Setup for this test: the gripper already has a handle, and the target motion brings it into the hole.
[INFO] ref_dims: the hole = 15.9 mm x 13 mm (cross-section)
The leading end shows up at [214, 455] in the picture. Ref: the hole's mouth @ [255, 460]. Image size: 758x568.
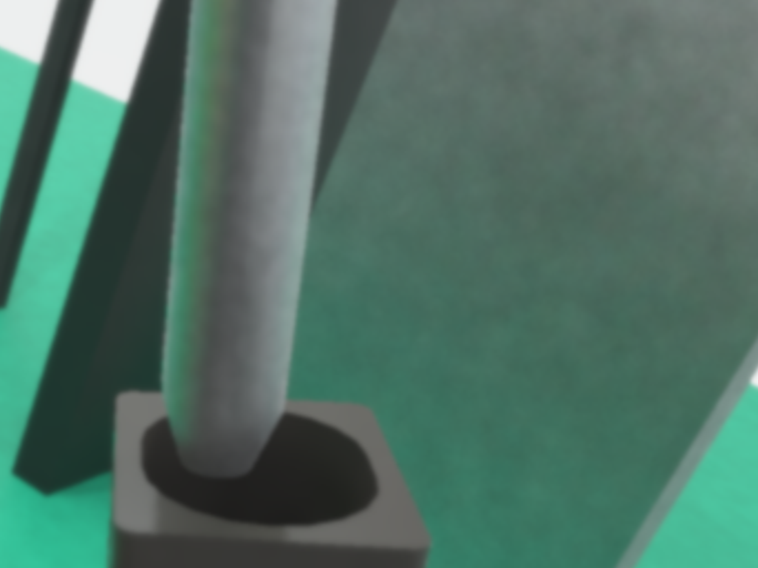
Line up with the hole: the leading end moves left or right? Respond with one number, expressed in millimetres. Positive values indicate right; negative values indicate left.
2.3
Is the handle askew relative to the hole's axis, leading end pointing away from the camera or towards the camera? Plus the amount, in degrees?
0°
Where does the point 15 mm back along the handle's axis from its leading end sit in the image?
[242, 191]
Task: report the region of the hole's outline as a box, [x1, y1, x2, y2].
[140, 406, 378, 526]
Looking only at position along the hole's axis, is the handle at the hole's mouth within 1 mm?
Yes
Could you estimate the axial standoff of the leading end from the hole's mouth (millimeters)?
0.2 mm
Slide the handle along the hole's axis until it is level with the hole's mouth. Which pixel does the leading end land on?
[214, 458]
